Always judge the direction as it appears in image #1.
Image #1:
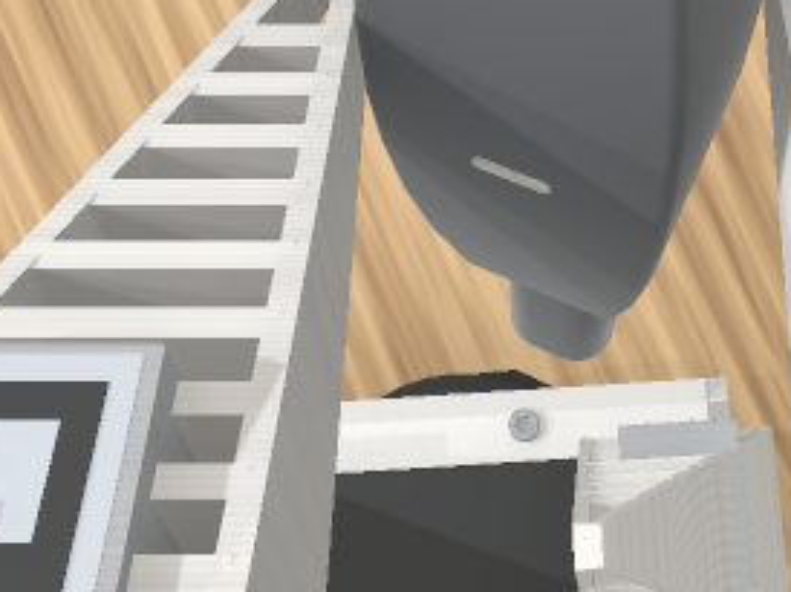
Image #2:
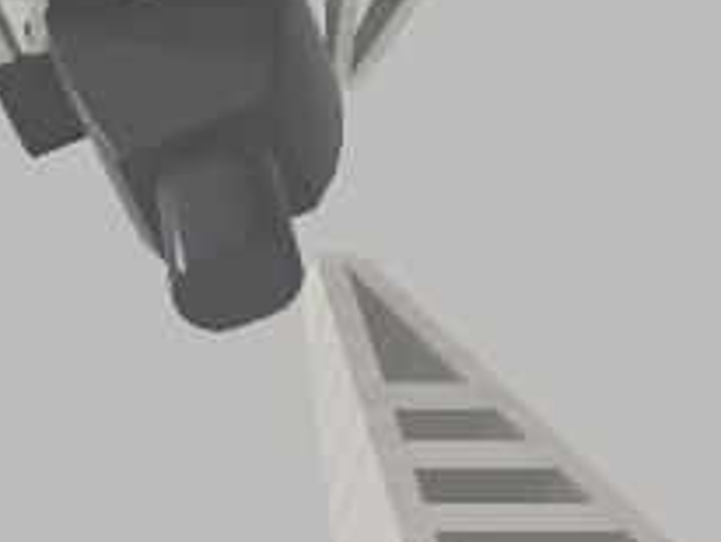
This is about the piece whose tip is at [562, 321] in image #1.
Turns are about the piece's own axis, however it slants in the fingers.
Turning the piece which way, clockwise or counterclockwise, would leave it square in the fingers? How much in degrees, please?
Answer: counterclockwise, 24°
